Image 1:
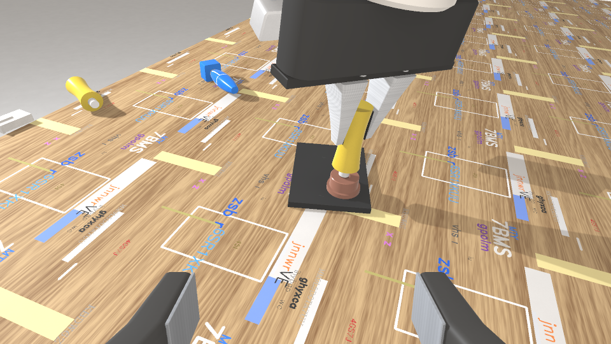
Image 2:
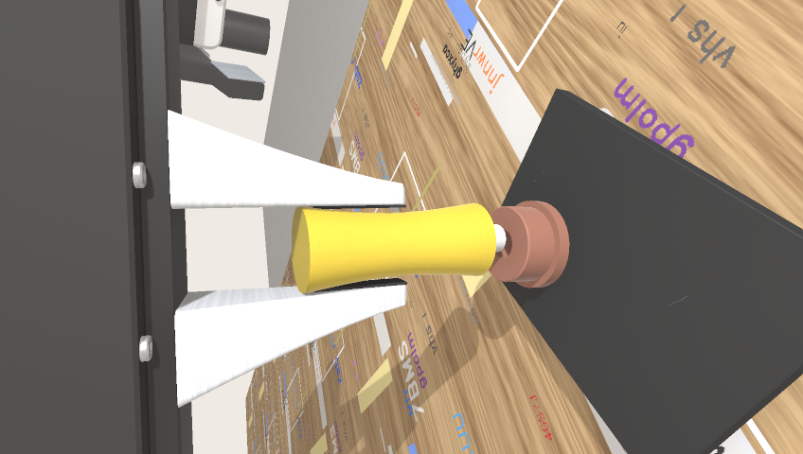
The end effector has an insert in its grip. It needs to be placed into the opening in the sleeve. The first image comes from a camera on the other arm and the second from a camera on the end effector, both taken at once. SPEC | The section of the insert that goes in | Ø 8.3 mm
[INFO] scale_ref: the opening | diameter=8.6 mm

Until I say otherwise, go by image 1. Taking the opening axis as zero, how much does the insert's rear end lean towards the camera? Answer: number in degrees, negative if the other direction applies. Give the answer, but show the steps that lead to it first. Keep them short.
Tip at [343, 174]
50 mm back along its center line: [356, 115]
If it were straight, that would be at [352, 116]
The difference has a component of 1.2 px farther from the camera
At about 0.66 px/mm, that's 1.2 / 0.66 = 1.8 mm
Its rear end leans asin(1.8 / 50) = 2° that way, so its tip points closer to the camera
=> -2
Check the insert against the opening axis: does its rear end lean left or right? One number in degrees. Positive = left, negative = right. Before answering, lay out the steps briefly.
Tip at [343, 174]
50 mm back along its center line: [356, 115]
If it were straight, that would be at [352, 116]
The difference has a component of 3.6 px right
At about 1.46 px/mm, that's 3.6 / 1.46 = 2.5 mm
Its rear end leans asin(2.5 / 50) = 3° that way, so its tip points left
=> -3
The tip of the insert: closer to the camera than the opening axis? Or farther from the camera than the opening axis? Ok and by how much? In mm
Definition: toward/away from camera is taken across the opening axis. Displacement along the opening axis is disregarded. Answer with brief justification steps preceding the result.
Image 1: tip at [343, 174], opening at [344, 175]
Image 2: tip at [497, 238], opening at [502, 243]
Let g be the gap along the axis, d the offset away from image 1's camera, and s the offset to the right in image 1
s ≈ -0.9 mm
In image 1 it looks 0.4 mm out along the axis: 0.81 g + 0.59 d = 0.4
In image 2 it looks 1.5 mm out along the axis: 0.79 g - 0.44 d + 0.43 s = 1.5
Solving: g = 1.6 mm, d = -1.5 mm
=> closer, 1.5 mm
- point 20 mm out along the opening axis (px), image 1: [348, 153]
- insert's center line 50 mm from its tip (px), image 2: [332, 247]
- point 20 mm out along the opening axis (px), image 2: [444, 243]
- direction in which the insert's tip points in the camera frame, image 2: [0.90, -0.03, 0.43]
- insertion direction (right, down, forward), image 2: [0.90, 0.03, 0.44]
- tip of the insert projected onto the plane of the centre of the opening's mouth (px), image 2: [501, 238]
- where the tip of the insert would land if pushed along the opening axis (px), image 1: [343, 176]
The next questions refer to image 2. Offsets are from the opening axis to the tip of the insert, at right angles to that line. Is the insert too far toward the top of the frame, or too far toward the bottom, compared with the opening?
Too far toward the top
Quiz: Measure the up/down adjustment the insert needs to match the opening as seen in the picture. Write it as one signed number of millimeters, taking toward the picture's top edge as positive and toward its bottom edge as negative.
-1.7 mm
